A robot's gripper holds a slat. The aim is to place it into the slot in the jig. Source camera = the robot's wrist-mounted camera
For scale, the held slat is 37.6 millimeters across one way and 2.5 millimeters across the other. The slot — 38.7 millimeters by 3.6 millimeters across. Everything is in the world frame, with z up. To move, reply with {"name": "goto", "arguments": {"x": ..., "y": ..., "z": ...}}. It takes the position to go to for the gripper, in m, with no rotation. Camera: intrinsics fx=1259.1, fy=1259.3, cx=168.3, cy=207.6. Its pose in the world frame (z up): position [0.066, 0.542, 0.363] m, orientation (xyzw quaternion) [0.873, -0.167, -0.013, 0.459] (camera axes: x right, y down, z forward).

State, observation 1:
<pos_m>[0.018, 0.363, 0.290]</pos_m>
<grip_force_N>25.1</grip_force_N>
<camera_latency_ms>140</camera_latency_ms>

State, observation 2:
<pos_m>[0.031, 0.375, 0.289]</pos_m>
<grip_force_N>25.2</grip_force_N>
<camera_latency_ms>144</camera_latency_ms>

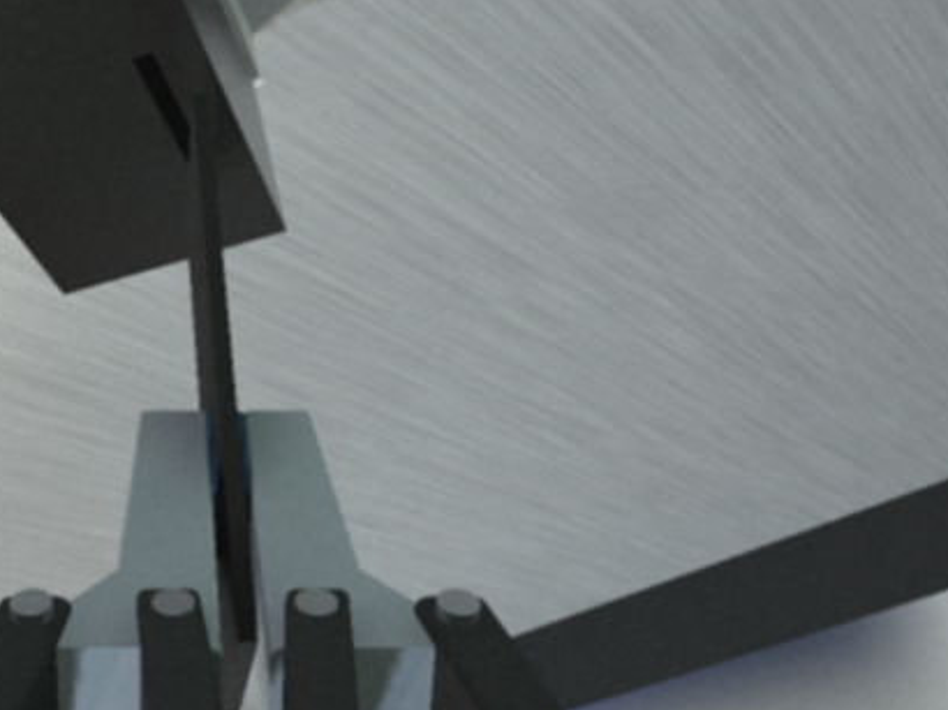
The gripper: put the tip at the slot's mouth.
{"name": "goto", "arguments": {"x": 0.029, "y": 0.375, "z": 0.279}}
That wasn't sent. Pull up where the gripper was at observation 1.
[0.018, 0.363, 0.290]
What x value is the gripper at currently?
0.031
